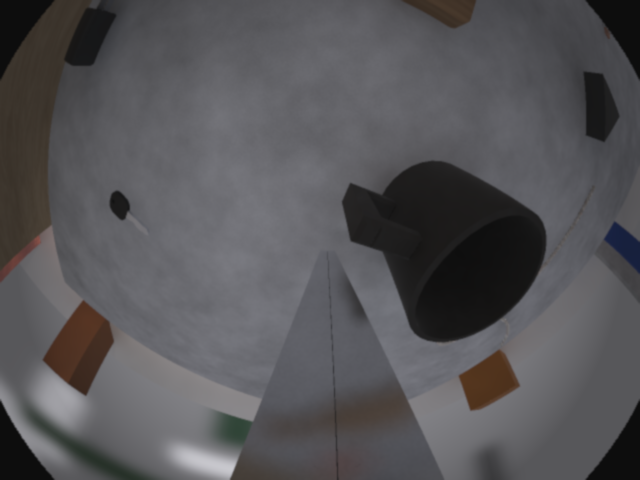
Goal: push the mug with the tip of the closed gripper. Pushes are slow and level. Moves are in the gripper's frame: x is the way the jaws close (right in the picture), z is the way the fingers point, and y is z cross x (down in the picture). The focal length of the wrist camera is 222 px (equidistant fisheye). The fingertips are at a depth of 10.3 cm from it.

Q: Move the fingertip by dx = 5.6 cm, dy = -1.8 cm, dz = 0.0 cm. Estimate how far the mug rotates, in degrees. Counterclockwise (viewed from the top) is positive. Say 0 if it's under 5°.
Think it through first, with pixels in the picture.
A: The push goes from (327, 256) to (446, 222).
In the picture, it goes mostly right.
The center of mass is at (443, 237). Projected to the push's height, it's at (458, 256).
The push's line passes above the center of mass.
Pushing right, above the center of mass, turns it clockwise.
Answer: -24

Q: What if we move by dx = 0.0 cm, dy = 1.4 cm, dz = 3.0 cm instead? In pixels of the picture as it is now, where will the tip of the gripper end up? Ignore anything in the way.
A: (325, 246)

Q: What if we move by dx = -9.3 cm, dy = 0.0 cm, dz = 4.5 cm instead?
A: (194, 218)

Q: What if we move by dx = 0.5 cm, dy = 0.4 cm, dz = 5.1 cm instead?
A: (332, 217)
